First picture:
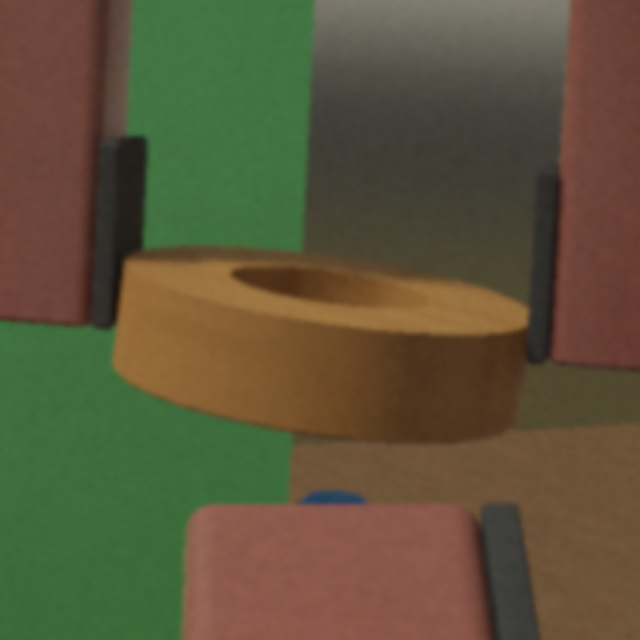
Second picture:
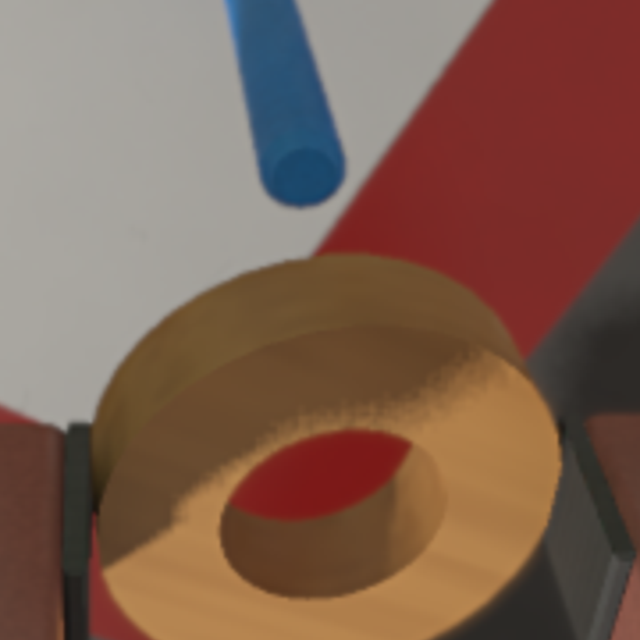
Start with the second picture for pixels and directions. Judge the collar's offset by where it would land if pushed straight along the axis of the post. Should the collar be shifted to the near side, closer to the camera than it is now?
Yes

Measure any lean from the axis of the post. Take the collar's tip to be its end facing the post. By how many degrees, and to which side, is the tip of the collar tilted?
5° to the left

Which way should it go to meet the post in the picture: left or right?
Right

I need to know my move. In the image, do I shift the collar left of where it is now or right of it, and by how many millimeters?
Right of it, 3.7 mm

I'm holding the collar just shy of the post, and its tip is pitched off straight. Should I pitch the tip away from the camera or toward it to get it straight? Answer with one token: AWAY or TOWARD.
AWAY
